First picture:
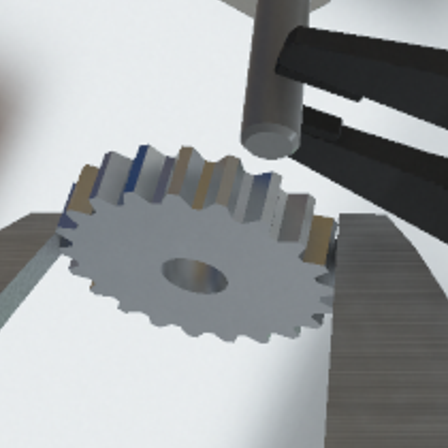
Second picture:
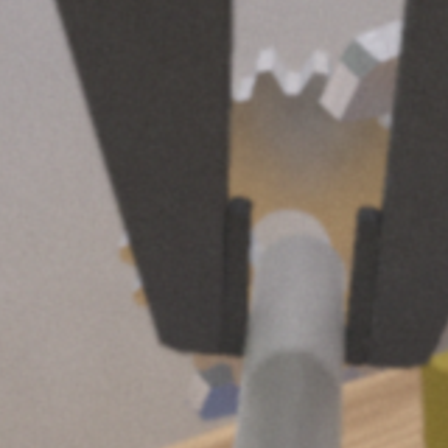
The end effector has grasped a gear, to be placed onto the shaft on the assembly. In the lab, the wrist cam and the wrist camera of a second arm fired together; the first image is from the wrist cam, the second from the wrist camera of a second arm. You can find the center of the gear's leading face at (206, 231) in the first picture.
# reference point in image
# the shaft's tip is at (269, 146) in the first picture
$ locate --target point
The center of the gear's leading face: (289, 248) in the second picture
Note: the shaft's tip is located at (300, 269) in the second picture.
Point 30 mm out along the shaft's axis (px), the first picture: (254, 303)
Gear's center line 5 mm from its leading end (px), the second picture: (290, 232)
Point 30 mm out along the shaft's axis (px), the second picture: (309, 144)
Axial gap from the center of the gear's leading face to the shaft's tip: 18.1 mm
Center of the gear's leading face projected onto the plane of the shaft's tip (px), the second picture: (282, 330)
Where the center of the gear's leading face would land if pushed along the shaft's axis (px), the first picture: (217, 140)

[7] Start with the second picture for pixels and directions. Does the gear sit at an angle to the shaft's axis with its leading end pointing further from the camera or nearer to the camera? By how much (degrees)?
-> 7° nearer

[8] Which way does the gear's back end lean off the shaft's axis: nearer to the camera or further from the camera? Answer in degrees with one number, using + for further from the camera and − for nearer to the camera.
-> 7

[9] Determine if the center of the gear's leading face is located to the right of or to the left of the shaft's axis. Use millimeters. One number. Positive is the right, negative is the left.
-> -1.6

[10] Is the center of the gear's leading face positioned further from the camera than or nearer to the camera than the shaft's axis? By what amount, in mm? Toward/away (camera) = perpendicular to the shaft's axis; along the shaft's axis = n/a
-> 8.7 mm further

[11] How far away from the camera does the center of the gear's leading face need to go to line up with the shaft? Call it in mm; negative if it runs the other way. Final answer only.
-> -8.7
